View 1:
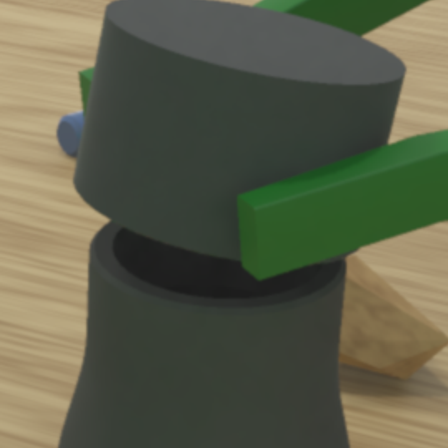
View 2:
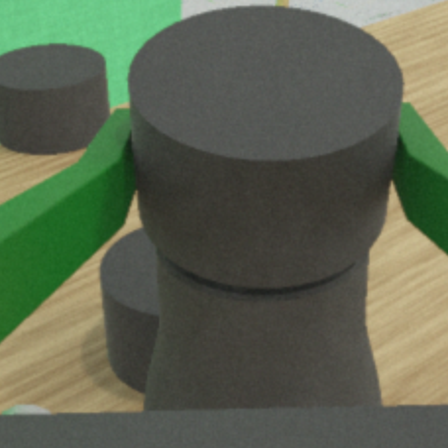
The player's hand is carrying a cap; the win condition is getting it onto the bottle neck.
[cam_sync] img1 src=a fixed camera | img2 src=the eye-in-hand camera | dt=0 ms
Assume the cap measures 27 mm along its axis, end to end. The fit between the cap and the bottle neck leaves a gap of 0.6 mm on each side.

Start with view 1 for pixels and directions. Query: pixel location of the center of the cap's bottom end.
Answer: [217, 207]

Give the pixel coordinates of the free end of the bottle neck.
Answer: [217, 249]

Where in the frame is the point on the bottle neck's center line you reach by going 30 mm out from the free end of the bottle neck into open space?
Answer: [229, 64]

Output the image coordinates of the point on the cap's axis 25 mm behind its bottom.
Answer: [252, 48]

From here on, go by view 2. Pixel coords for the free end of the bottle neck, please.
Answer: [262, 234]

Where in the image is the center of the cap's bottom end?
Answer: [262, 198]

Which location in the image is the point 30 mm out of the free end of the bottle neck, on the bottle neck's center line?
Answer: [262, 83]

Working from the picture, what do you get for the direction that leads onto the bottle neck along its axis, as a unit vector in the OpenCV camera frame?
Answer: [0.00, 0.87, 0.49]

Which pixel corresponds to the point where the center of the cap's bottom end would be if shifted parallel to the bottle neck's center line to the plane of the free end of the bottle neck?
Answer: [262, 232]

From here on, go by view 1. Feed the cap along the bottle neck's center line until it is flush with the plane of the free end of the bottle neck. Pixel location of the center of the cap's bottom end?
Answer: [215, 250]

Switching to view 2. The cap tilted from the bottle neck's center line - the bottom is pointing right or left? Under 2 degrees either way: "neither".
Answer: neither

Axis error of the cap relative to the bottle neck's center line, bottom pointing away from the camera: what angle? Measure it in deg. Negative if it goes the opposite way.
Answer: 10

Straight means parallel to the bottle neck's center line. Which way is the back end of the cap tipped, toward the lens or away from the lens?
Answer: Toward the lens

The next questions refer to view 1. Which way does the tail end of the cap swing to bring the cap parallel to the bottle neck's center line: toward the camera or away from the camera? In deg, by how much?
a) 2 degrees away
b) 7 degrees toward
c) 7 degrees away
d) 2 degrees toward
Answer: b

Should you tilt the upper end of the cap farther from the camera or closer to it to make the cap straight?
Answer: closer
